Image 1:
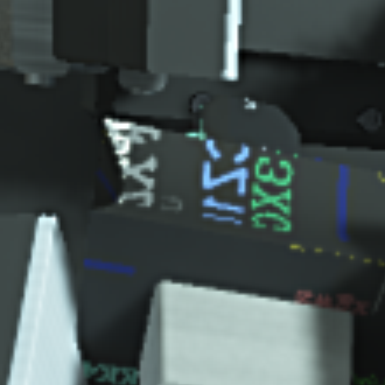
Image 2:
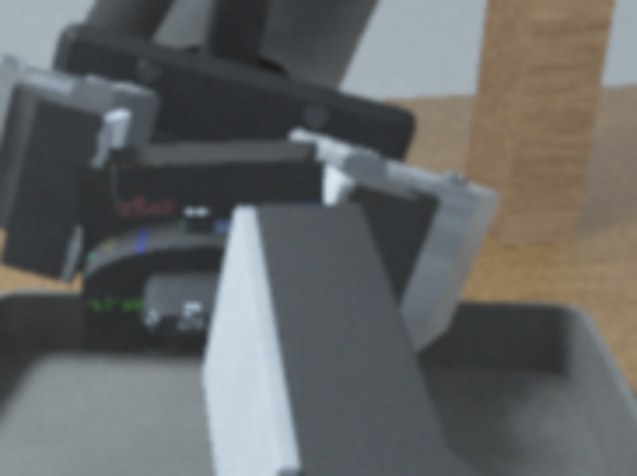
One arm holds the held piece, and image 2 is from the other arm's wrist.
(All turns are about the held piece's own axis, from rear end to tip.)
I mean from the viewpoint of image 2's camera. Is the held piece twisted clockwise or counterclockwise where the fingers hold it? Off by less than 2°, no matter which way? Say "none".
counterclockwise
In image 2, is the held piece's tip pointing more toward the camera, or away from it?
toward
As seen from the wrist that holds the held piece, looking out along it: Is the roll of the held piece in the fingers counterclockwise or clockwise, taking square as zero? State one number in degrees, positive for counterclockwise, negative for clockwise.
-16
